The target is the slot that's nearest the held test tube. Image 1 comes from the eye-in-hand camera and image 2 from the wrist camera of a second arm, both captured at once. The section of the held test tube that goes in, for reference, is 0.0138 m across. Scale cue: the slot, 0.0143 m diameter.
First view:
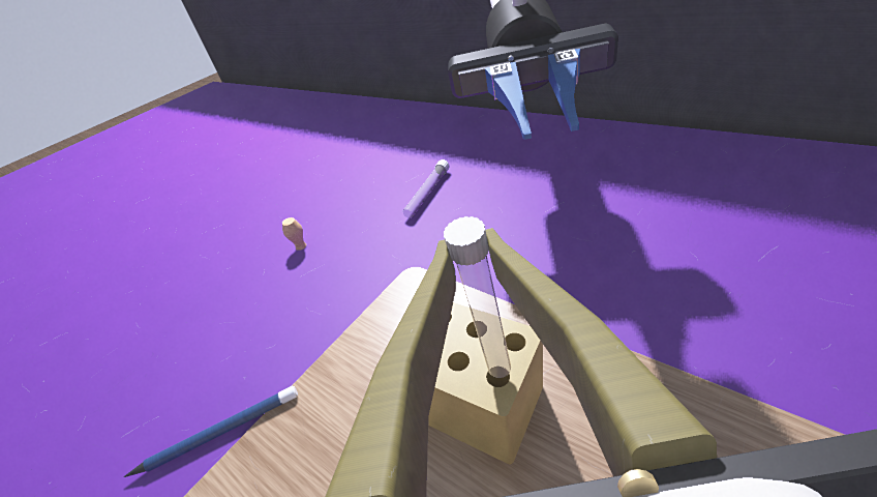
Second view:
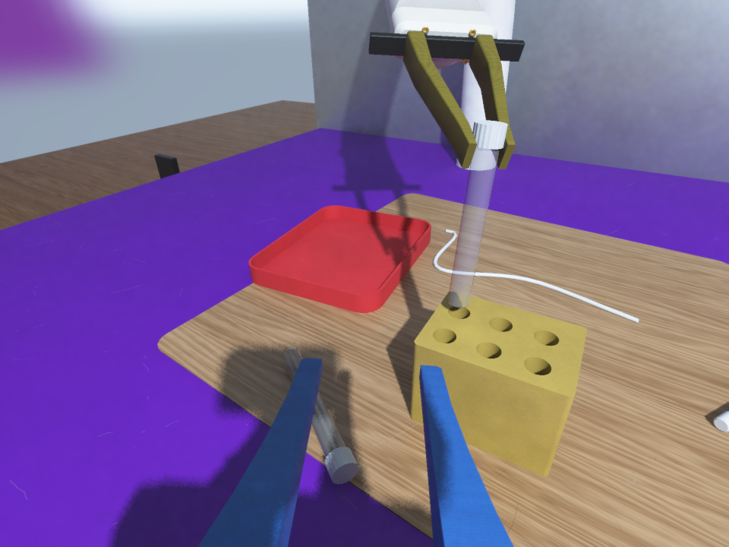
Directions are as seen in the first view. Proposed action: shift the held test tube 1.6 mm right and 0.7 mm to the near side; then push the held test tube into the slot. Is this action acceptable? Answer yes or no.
No. That move goes the wrong way. Swing the held test tube's tail end 4° right and 3° to the far side, pivoting on its lower end. Move the held test tube 1.6 mm left and 0.7 mm to the near side. Then guide it straight in.
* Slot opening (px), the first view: [498, 376]
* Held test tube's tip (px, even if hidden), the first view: [499, 367]
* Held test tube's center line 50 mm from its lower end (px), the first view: [486, 318]
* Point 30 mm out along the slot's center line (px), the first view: [494, 347]
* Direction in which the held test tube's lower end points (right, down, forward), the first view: [0.23, 0.70, 0.68]
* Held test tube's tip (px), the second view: [458, 302]
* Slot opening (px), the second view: [459, 312]
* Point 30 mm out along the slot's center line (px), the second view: [463, 273]
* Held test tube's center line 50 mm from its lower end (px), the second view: [471, 231]
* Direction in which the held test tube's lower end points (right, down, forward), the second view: [-0.05, 0.88, 0.47]
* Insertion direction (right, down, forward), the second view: [0.02, 0.86, 0.51]
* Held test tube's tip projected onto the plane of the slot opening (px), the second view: [456, 313]
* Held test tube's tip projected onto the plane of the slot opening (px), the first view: [500, 375]
